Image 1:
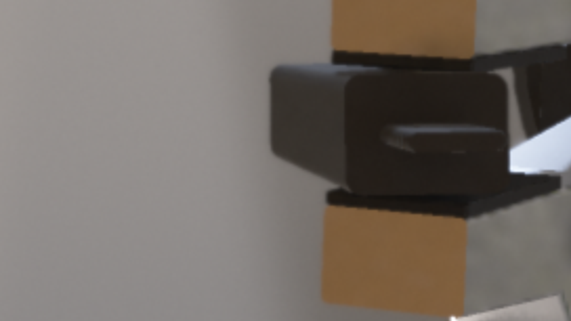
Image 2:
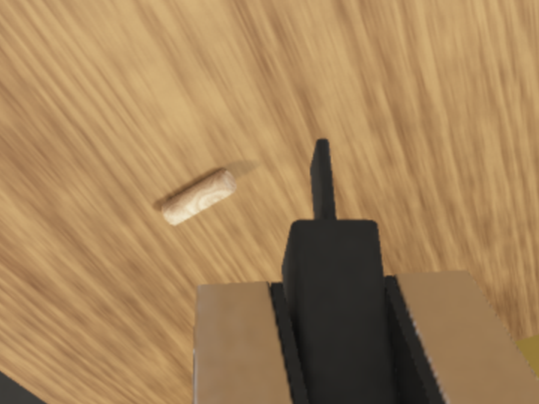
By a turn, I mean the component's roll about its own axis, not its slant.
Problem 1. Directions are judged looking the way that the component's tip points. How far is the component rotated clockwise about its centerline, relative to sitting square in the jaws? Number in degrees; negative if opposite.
3
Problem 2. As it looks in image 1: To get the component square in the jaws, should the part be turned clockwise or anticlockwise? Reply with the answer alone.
clockwise
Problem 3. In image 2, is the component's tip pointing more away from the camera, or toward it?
away
